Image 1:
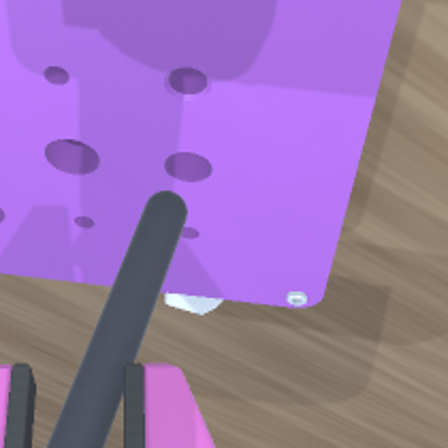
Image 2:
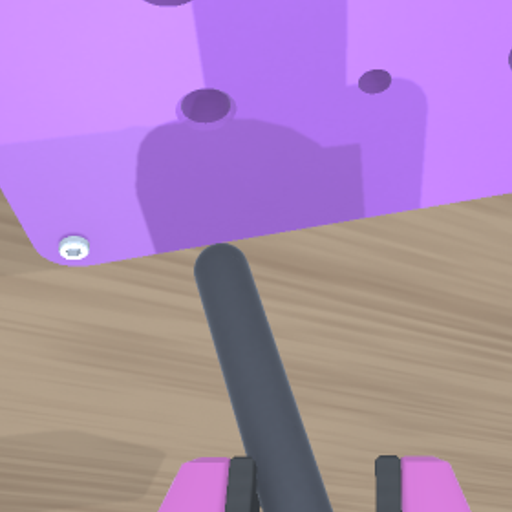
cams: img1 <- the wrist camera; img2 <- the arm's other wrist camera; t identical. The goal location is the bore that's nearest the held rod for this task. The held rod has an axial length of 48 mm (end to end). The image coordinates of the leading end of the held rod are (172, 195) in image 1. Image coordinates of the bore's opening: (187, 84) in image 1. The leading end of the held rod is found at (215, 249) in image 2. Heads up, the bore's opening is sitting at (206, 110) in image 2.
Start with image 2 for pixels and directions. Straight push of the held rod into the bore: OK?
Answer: No. Tilt the held rod's rear end 11 degrees left, pivoting on its tip. Then push it straight in.
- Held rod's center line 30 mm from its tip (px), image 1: (96, 393)
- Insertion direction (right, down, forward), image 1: [0.18, -0.74, 0.65]
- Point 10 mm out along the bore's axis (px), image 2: (210, 169)
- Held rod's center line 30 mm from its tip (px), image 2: (293, 497)
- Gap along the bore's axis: 22.1 mm
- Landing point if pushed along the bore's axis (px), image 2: (205, 110)
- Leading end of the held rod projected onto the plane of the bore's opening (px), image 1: (187, 84)
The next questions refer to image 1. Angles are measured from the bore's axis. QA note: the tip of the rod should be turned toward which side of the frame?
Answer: Left
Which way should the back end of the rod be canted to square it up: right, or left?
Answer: It should be canted right.
